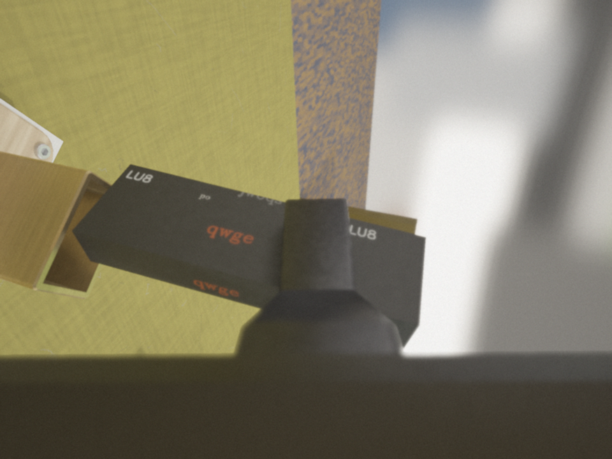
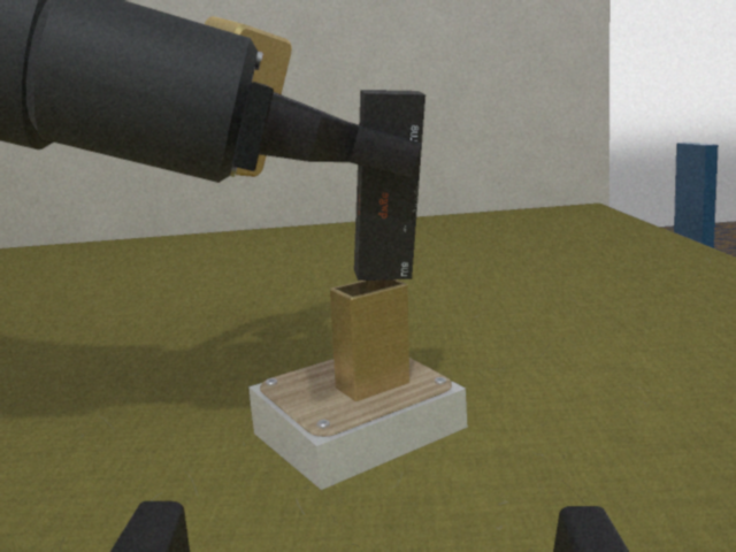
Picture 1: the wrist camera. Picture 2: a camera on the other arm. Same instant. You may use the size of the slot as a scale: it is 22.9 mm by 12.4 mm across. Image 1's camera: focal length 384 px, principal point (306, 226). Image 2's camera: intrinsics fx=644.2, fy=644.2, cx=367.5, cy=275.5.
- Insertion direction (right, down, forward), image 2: [0.04, 0.95, 0.30]
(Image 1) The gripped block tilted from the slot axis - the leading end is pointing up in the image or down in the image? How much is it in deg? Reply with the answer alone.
0°
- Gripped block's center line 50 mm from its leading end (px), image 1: (331, 268)
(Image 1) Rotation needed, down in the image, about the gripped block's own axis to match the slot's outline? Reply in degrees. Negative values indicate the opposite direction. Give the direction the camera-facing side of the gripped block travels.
25
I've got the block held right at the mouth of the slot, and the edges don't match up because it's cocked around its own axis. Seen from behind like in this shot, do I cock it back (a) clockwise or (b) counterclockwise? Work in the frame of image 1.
b
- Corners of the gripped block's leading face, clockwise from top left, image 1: (130, 163), (141, 195), (90, 261), (71, 230)
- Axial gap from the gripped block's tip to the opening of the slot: 3 mm
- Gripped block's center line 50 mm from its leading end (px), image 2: (389, 143)
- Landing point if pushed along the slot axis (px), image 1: (99, 208)
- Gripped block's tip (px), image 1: (110, 211)
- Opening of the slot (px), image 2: (368, 286)
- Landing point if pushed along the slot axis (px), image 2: (382, 282)
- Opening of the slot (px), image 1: (88, 237)
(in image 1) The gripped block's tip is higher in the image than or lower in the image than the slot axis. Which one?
Higher
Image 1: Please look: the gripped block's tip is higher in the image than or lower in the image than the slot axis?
Higher
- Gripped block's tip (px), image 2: (382, 274)
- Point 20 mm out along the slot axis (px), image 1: (167, 259)
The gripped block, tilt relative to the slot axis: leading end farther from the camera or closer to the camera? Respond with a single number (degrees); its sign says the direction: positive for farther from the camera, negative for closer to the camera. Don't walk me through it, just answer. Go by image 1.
-7
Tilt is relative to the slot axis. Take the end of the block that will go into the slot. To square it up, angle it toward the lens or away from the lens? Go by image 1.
Away from the lens
